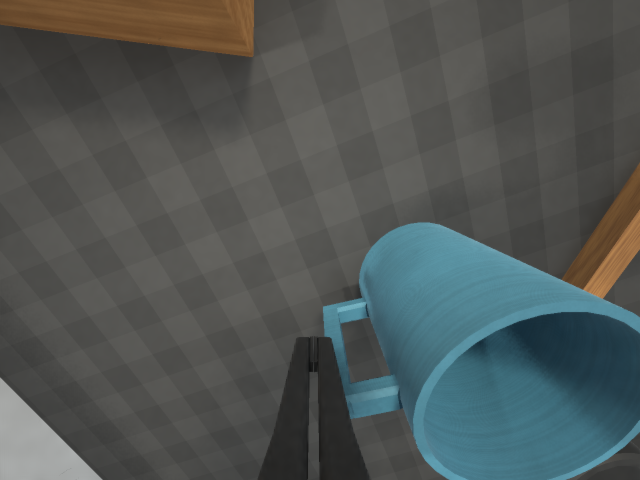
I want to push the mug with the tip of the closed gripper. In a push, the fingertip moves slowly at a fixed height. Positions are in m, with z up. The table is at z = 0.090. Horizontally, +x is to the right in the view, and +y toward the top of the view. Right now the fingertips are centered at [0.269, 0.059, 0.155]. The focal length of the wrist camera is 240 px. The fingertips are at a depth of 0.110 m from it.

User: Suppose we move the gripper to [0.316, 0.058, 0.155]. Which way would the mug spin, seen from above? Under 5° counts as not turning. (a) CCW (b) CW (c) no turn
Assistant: c

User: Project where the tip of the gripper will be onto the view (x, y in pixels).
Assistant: [414, 341]

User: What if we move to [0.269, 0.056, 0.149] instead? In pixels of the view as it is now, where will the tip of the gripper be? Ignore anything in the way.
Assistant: [313, 337]

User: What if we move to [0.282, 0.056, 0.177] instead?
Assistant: [347, 388]

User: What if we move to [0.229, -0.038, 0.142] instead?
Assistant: [250, 455]

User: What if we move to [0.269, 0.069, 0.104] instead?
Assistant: [313, 274]

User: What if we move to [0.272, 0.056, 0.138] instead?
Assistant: [318, 322]

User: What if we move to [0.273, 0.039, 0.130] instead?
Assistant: [320, 338]

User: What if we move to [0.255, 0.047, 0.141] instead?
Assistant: [285, 343]

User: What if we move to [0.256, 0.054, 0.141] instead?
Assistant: [287, 330]
